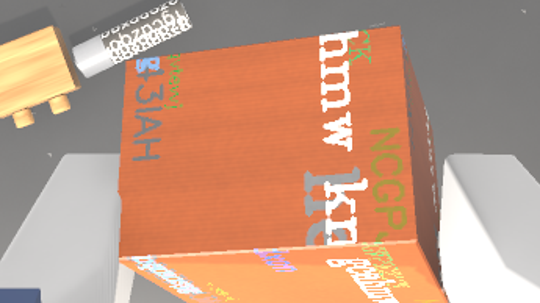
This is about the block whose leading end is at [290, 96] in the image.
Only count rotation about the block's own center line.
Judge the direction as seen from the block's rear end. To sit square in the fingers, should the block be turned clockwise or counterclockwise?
clockwise
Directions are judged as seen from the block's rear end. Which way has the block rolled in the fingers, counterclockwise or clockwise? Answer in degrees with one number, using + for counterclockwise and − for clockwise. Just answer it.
17
